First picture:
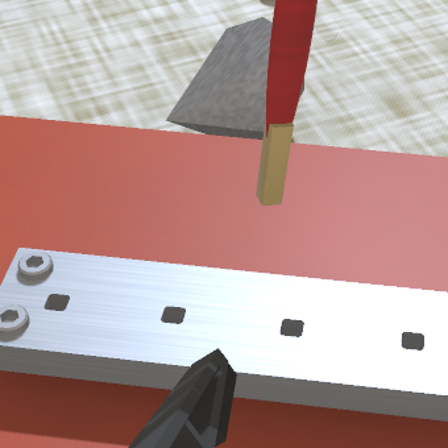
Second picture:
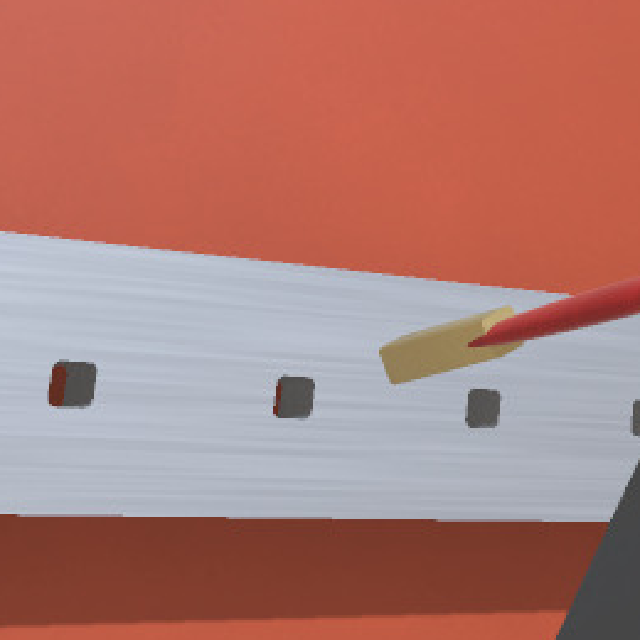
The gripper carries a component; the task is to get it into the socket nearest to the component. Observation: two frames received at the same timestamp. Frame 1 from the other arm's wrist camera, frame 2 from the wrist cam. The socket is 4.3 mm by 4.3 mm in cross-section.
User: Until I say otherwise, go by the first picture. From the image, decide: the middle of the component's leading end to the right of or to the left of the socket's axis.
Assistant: Left

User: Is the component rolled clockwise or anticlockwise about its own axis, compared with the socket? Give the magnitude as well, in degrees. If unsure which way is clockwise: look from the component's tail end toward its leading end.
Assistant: Anticlockwise, 28 degrees

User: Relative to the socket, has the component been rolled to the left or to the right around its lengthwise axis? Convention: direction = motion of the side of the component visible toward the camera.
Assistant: Right

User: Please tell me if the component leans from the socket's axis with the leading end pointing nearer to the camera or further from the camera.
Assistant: Nearer

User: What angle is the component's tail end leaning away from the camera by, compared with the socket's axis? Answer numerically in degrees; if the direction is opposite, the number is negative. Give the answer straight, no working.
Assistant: 7

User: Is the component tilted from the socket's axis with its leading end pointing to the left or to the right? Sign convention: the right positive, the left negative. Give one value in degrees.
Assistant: -7

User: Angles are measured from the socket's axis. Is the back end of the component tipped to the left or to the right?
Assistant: right

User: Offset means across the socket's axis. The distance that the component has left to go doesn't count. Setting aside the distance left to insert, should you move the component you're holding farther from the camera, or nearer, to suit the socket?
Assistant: Nearer
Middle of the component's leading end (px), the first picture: x=268, y=199
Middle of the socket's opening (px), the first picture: x=292, y=327
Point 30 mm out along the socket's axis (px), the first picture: x=293, y=208
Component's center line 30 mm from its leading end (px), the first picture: x=292, y=32
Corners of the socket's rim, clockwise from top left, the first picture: x=282, y=318, x=304, y=320, x=301, y=337, x=279, y=335
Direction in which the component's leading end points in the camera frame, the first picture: [-0.14, 0.76, 0.64]
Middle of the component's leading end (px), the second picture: x=399, y=359
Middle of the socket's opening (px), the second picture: x=294, y=397
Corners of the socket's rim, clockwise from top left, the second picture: x=277, y=375, x=315, y=377, x=310, y=419, x=272, y=417
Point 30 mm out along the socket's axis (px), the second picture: x=444, y=390
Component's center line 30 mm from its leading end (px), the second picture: x=619, y=300
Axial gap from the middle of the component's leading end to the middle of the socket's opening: 29 mm
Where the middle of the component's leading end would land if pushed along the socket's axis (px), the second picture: x=255, y=370
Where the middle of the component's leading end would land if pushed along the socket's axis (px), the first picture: x=270, y=315

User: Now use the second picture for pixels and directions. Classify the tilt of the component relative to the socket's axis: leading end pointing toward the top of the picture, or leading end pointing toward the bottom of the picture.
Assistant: Down

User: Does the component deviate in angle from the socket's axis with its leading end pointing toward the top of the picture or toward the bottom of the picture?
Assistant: Down

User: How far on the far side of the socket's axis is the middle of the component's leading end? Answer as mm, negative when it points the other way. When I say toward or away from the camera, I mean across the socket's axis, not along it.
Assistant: -4

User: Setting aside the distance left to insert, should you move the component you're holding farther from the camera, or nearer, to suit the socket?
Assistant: Farther
